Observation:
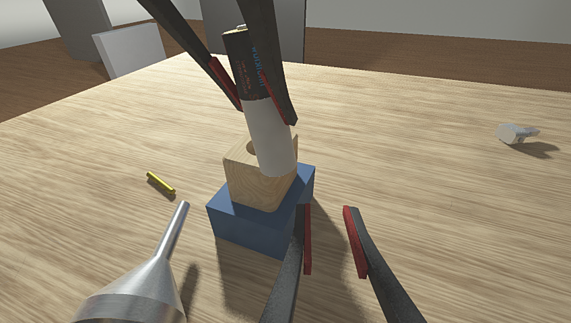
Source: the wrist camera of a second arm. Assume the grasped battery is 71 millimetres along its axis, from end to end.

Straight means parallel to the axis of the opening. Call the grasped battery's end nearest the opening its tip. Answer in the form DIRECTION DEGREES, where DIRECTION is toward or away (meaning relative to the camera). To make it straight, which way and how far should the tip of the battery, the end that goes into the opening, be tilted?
away 6
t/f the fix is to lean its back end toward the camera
true
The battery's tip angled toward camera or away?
toward
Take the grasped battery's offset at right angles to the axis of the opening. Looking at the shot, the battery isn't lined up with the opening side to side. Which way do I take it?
Left
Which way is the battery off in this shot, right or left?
It's off to the right.
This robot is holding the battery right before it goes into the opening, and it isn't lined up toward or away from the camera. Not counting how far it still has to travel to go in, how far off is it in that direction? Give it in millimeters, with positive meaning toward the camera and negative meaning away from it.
+32.5 mm
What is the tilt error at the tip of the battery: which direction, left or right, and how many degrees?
Right, 10°
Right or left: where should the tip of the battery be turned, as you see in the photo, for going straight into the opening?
left
